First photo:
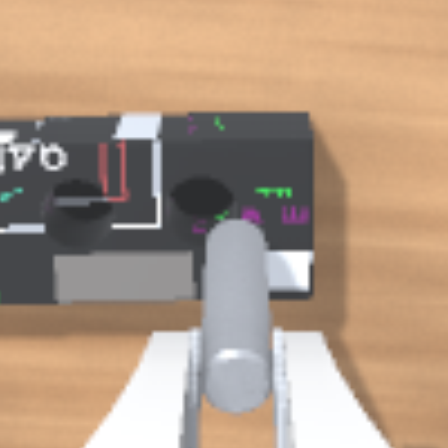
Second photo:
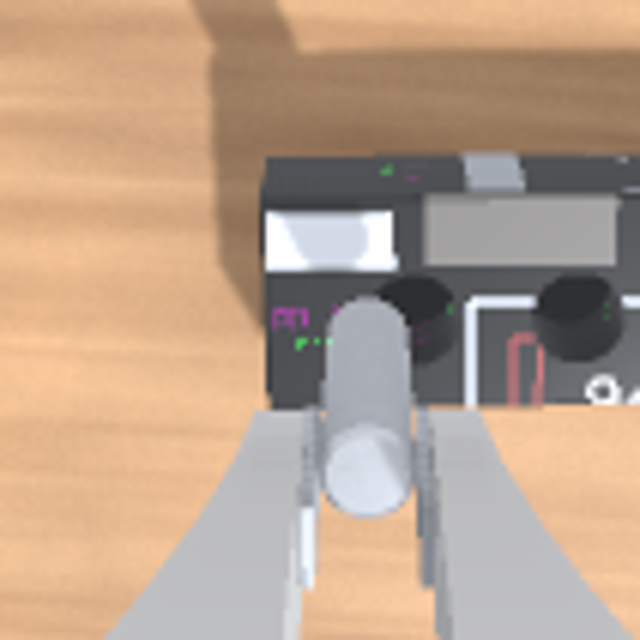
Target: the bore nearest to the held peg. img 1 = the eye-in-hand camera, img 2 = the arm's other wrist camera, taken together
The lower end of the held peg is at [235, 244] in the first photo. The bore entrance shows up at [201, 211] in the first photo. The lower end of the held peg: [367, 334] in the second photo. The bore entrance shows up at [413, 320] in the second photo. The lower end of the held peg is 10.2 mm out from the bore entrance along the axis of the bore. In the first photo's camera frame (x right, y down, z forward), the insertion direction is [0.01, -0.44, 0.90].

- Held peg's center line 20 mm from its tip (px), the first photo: [236, 300]
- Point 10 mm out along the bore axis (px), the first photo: [199, 231]
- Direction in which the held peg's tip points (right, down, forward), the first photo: [0.00, -0.50, 0.87]
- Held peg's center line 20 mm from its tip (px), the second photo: [367, 390]
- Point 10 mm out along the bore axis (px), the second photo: [415, 350]
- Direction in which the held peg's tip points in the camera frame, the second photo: [0.01, -0.38, 0.92]
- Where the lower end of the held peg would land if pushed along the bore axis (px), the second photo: [367, 304]
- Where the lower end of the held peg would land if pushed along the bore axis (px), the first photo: [235, 223]
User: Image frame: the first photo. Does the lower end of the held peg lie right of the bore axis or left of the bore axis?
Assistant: Right
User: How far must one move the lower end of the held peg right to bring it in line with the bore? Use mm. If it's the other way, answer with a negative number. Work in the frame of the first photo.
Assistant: -5.6
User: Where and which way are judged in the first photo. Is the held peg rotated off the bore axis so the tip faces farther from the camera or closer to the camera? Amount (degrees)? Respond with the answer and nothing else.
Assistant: 4° closer
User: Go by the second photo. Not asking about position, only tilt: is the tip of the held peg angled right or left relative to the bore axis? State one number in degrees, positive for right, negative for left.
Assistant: 0
